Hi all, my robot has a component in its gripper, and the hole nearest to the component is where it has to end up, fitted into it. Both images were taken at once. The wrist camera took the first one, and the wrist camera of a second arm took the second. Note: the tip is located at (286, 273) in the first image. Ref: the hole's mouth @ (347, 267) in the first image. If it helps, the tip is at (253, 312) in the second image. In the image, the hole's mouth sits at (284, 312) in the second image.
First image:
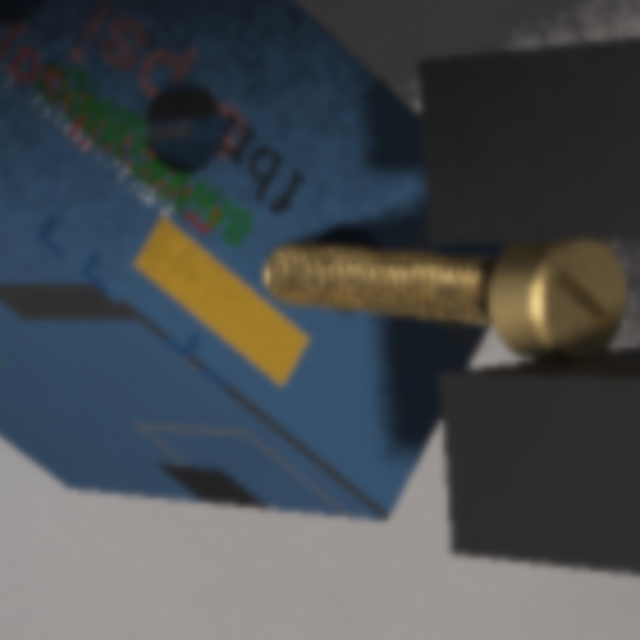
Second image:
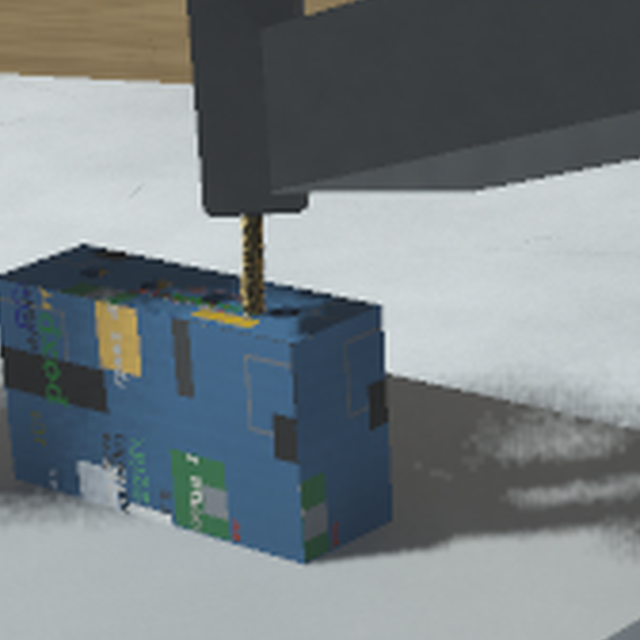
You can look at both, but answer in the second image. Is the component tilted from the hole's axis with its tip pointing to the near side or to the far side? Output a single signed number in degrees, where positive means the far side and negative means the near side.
4
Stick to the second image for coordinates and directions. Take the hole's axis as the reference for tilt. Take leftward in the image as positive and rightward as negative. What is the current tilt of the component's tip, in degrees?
3°
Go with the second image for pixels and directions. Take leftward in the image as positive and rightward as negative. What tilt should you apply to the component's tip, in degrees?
-3°
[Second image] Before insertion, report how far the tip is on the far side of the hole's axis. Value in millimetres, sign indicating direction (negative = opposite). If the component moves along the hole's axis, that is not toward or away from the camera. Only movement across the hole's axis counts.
0.3
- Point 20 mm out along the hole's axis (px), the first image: (620, 264)
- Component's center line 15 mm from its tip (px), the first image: (497, 291)
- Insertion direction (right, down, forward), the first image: [-0.58, -0.01, 0.82]
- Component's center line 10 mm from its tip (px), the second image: (252, 239)
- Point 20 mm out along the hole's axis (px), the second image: (274, 161)
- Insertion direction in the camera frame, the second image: [0.08, 0.90, 0.42]
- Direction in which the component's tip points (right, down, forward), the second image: [0.04, 0.87, 0.48]
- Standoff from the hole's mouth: 0.3 mm
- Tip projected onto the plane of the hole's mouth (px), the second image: (254, 314)
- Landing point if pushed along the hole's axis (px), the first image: (283, 273)
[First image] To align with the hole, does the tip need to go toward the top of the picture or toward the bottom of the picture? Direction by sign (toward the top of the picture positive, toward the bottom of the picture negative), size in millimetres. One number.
0.3
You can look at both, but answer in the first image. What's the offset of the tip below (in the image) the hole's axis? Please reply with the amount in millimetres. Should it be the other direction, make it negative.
0.3
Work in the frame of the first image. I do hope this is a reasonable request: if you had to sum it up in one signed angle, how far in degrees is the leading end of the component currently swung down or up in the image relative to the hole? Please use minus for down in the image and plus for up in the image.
+3°
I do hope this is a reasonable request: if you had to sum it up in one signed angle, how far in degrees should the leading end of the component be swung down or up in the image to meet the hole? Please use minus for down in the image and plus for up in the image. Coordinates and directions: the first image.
-3°
